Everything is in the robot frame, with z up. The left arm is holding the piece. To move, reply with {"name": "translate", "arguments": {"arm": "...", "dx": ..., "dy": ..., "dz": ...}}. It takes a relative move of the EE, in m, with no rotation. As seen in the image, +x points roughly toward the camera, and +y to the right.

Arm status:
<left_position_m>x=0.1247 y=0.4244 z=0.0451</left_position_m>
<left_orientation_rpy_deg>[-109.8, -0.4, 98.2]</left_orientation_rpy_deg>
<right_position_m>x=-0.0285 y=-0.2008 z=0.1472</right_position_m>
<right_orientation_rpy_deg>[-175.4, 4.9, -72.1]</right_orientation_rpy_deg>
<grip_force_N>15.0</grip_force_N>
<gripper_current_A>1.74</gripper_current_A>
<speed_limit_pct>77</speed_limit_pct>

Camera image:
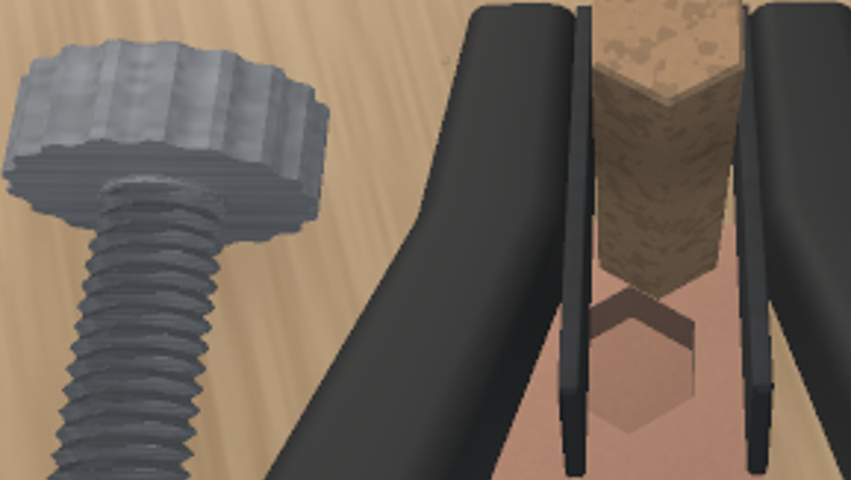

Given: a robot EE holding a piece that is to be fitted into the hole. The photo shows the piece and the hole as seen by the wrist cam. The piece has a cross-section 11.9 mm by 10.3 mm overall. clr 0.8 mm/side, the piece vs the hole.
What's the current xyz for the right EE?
x=-0.0285 y=-0.2008 z=0.1472

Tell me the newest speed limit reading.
77%
